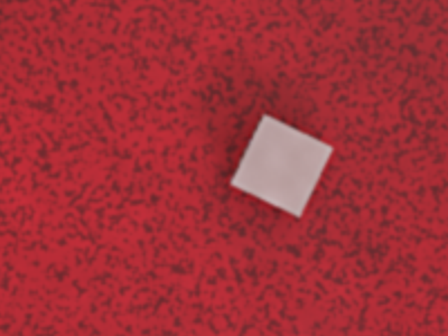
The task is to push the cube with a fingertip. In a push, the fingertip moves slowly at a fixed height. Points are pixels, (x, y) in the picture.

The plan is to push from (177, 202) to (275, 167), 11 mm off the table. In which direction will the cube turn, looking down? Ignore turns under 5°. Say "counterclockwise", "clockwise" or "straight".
straight
